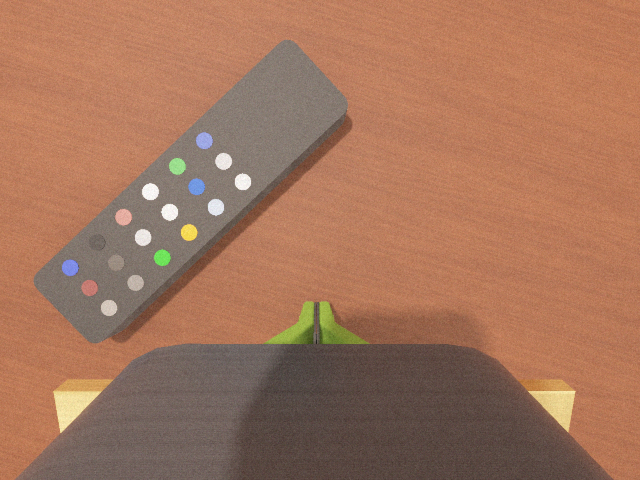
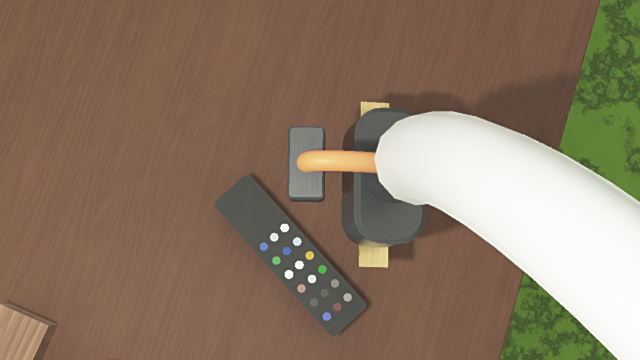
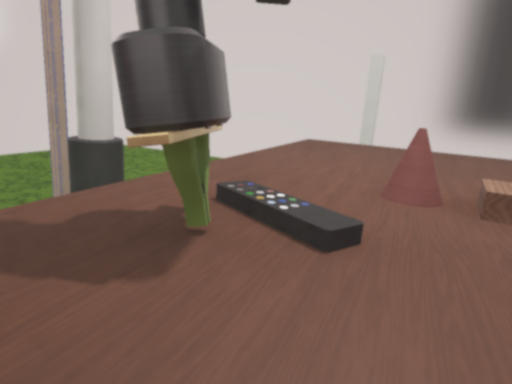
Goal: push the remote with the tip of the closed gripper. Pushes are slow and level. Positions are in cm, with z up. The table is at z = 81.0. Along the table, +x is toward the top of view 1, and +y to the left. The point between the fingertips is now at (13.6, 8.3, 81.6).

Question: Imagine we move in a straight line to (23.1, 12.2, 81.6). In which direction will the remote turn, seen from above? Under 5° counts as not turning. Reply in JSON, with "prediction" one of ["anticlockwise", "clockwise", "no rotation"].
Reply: {"prediction": "anticlockwise"}
